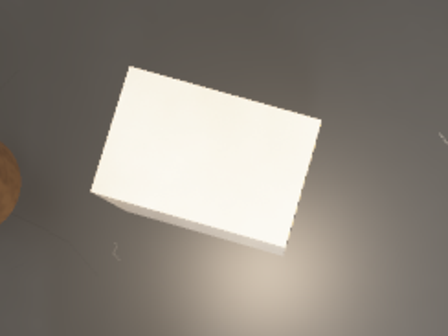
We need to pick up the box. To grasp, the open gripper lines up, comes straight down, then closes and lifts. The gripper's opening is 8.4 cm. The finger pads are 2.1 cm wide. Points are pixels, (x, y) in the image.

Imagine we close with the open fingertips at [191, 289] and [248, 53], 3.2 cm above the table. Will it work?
Yes.
